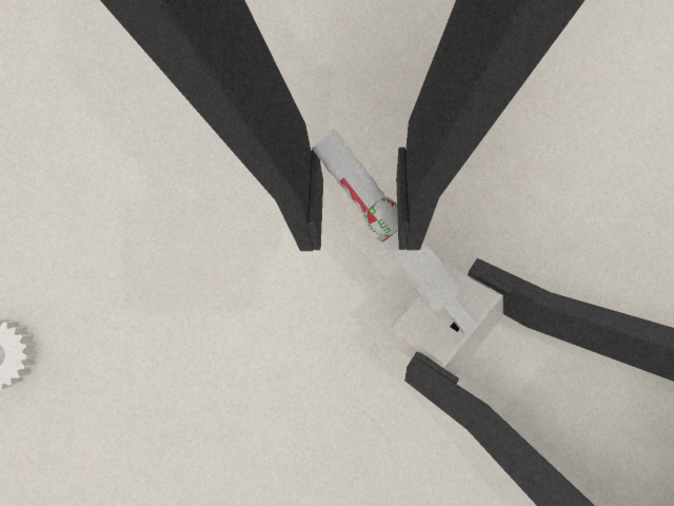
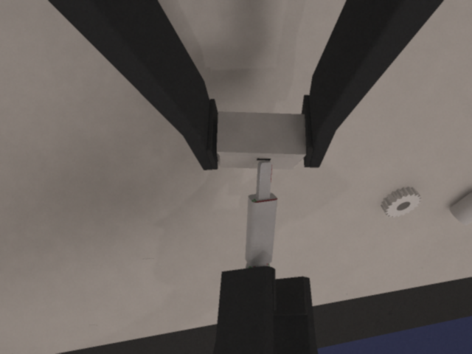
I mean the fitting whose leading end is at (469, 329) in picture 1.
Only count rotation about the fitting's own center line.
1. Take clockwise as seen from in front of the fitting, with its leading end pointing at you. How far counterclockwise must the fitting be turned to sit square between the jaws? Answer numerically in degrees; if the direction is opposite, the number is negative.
18
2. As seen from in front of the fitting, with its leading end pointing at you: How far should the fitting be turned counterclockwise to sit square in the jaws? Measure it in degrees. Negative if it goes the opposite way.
18
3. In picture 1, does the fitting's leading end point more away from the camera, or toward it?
away
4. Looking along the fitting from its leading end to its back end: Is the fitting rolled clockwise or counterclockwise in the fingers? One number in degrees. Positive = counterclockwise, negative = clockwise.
-18
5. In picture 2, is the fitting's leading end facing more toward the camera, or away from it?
toward
